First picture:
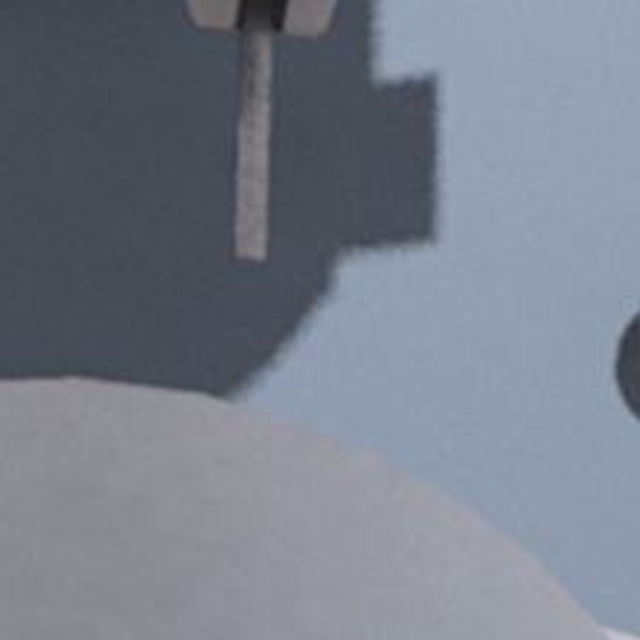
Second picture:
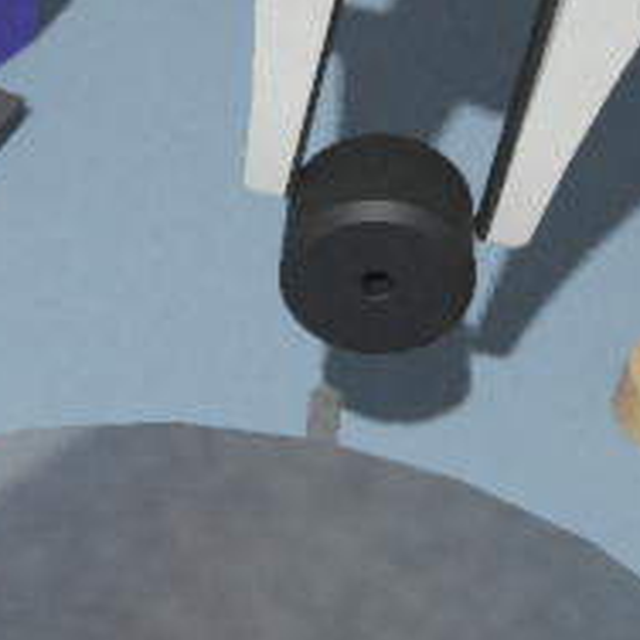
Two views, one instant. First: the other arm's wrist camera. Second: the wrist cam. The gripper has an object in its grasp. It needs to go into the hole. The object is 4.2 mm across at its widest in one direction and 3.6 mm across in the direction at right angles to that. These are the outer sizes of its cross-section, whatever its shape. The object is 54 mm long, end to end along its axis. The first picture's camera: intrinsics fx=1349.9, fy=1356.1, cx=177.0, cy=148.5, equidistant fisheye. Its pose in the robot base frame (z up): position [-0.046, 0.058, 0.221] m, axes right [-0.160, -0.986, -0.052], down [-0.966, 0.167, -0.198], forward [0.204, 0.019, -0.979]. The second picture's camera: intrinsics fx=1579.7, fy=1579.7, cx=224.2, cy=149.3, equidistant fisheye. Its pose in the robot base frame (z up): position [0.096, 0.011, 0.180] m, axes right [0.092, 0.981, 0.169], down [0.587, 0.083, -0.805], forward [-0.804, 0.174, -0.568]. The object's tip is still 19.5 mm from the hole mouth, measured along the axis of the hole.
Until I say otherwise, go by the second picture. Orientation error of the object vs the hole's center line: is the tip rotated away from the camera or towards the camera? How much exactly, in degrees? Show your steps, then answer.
Tip at [325, 396]
10 mm back along its center line: [320, 459]
If it were straight, that would be at [320, 459]
The difference has a component of 0.0 px towards the camera
At about 6.55 px/mm, that's 0.0 / 6.55 = 0.0 mm
Its back end leans asin(0.0 / 10) = 0° that way
Answer: 0 deg
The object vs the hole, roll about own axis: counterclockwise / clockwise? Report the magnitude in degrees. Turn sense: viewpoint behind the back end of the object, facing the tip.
Can't tell exactly from this view: probably between 1 deg counterclockwise and 31 deg counterclockwise. I'd look again from closer, or from another side.
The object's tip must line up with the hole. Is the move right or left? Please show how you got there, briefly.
Tip at [325, 396], hole at [376, 285]
Gap along the axis ≈ 19.5 mm
Pushed straight in, it lands at [334, 286]
Its miss has a component of 41.7 px left
Scale that way ≈ 8.27 px/mm
Offset = 41.7 / 8.27 = 5.0 mm
Answer: Right
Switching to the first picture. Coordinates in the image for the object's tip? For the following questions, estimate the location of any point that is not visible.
[248, 261]
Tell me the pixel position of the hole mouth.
[201, 424]
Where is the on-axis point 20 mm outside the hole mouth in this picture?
[207, 254]
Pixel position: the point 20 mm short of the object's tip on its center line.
[253, 97]
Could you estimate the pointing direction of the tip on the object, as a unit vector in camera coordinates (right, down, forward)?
[-0.04, 0.98, -0.20]
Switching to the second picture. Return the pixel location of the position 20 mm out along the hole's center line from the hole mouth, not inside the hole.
[371, 397]
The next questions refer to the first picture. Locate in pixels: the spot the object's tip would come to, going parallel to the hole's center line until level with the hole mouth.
[242, 426]
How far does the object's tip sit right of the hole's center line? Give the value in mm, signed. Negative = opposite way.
4.9
